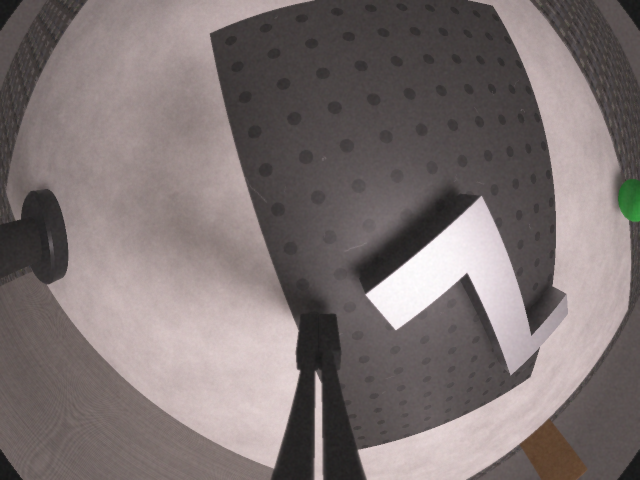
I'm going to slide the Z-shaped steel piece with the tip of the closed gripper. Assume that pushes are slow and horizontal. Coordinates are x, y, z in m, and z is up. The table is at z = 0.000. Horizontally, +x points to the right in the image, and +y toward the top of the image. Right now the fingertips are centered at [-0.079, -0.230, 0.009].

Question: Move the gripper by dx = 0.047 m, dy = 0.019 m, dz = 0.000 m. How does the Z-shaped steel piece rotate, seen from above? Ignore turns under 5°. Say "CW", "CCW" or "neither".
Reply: CW

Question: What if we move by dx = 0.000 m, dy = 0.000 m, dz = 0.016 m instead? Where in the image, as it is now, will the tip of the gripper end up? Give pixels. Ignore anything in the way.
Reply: [318, 340]

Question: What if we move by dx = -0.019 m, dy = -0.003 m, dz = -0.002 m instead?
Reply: [284, 324]

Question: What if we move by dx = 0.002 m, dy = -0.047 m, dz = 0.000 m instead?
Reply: [321, 380]
